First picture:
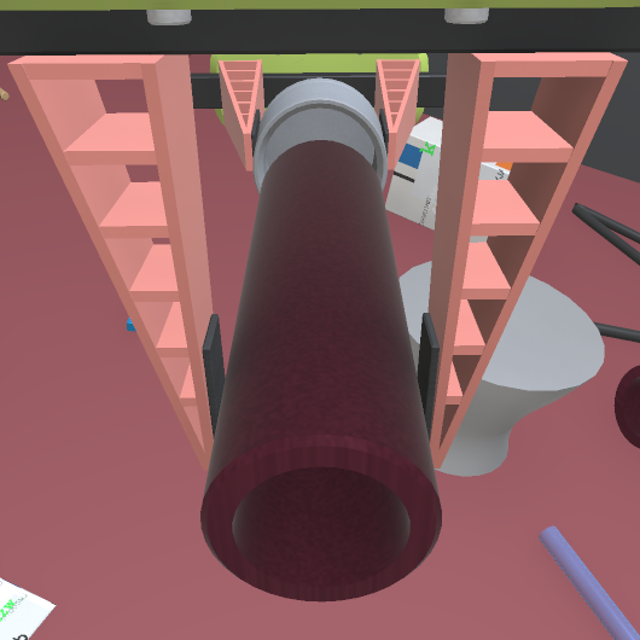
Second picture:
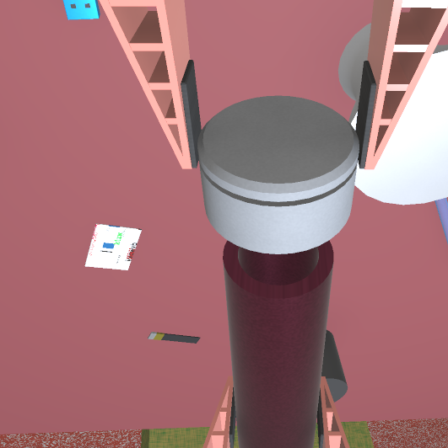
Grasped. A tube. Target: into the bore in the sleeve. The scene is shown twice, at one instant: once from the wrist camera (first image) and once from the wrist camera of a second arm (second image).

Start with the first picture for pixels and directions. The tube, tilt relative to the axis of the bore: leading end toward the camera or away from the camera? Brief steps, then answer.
Leading end at [321, 204]
50 mm back along its center line: [321, 282]
If it were straight, that would be at [322, 288]
The difference has a component of 6.5 px toward the camera
At about 3.6 px/mm, that's 6.5 / 3.6 = 1.8 mm
Its tail end leans asin(1.8 / 50) = 2° that way, so its leading end points away from the camera
Final answer: Away
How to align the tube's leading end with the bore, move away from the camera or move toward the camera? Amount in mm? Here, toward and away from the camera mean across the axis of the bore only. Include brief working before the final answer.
The first picture: leading end at [321, 204], bore at [320, 170]
The second picture: leading end at [278, 252], bore at [278, 198]
Let g be the gap along the axis, d the offset away from the first picture's camera, and s the offset to the right in the first picture
s ≈ 0.2 mm
In the first picture it looks 9.5 mm out along the axis: 0.36 g + 0.93 d = 9.5
In the second picture it looks 18.3 mm out along the axis: 0.73 g - 0.68 d = 18.3
Solving: g = 25.4 mm, d = 0.4 mm
Final answer: Toward, 0.4 mm
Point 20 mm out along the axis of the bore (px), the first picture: [320, 195]
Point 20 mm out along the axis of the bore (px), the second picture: [277, 242]
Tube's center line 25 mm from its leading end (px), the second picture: [277, 299]
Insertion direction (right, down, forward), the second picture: [0.00, -0.80, -0.60]
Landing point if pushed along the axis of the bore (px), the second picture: [278, 197]
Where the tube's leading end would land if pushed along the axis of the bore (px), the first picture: [320, 172]
